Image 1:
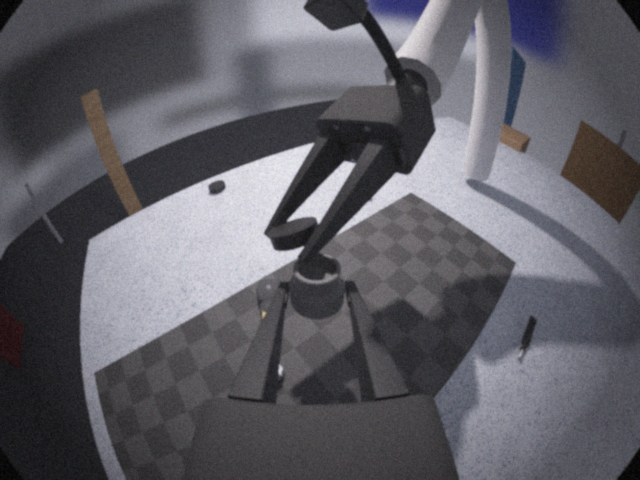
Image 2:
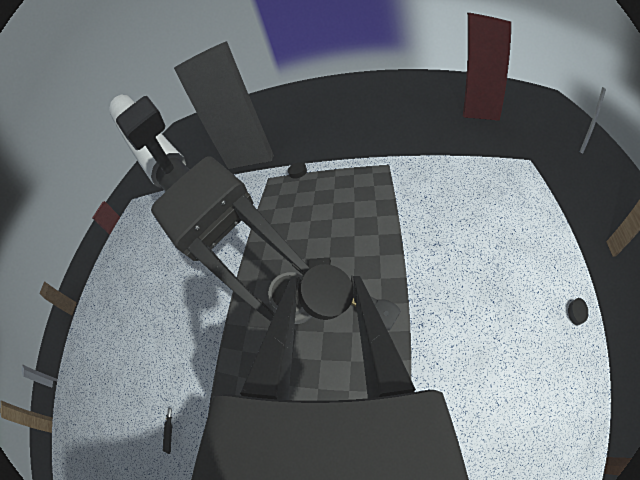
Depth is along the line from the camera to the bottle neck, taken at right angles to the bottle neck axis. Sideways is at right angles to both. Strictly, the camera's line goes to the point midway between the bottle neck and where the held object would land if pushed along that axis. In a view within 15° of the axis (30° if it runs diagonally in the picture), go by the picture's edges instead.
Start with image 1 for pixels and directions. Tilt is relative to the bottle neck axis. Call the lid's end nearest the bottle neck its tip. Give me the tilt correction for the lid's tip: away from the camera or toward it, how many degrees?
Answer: Away from the camera, 14°

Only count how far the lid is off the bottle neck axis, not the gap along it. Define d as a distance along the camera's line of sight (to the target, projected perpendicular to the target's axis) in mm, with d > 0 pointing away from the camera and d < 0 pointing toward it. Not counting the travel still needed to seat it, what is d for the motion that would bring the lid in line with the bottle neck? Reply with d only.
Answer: -24.7

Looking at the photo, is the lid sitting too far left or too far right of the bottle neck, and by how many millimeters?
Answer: Too far left, 13.7 mm

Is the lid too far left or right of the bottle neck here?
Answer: left

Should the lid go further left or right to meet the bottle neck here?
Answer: right

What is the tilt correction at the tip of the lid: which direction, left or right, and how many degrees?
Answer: Left, 15°

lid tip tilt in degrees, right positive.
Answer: 15

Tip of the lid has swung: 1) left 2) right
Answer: 2
